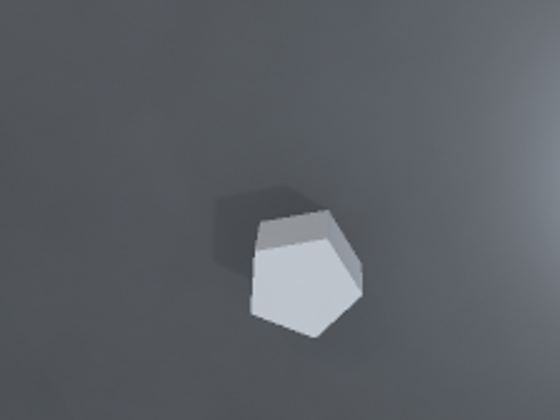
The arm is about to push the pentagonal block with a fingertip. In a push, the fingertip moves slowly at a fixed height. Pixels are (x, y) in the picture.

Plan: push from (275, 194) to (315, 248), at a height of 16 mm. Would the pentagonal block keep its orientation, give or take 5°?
No
